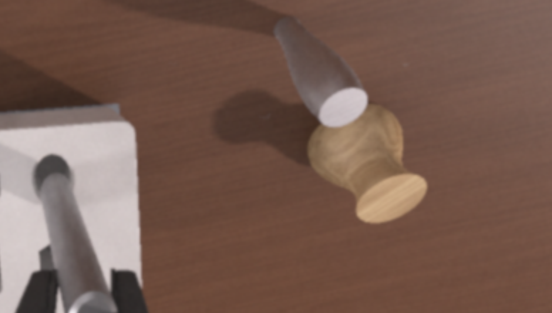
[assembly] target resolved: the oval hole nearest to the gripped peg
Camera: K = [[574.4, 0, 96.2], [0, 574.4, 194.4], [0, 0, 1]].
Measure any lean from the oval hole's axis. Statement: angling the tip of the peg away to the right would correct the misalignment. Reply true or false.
true
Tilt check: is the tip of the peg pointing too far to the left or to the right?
left
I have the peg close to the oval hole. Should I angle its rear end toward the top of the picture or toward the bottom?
Top
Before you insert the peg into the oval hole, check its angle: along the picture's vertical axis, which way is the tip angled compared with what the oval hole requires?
Up
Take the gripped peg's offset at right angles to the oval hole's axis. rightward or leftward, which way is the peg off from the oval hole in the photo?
rightward
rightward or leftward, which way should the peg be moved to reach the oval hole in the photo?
leftward
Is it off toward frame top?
No
